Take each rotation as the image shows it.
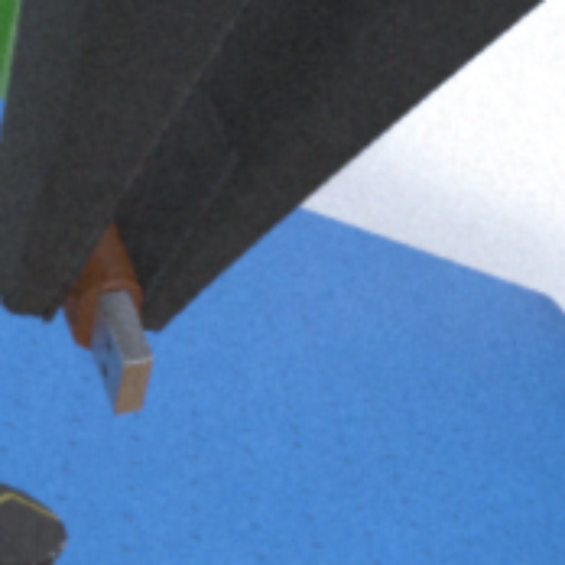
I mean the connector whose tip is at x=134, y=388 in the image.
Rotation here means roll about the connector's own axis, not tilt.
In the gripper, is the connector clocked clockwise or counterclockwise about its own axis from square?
Counterclockwise
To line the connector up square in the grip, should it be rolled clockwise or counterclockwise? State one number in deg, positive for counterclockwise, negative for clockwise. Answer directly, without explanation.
-23
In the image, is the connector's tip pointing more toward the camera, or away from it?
Toward
